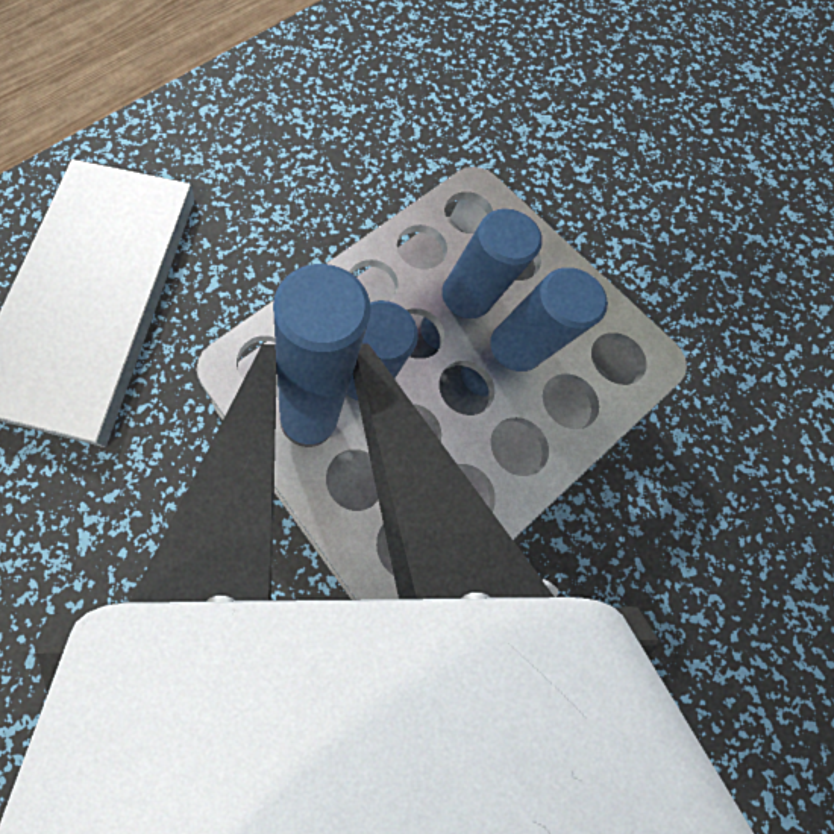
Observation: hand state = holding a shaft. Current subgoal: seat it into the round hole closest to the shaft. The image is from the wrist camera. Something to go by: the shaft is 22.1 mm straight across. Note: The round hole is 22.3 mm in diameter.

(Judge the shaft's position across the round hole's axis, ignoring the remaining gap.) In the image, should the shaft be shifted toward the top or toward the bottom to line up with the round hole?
Toward the top

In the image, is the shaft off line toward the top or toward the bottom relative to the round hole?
Toward the bottom

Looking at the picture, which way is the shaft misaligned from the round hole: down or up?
Down

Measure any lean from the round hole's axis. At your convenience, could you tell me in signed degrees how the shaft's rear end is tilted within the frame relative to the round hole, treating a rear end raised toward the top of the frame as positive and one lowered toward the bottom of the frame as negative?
+3°

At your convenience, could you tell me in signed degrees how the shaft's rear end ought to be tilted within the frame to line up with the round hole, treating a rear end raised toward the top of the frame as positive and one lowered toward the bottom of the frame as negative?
-3°

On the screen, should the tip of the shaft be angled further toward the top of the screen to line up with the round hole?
Yes
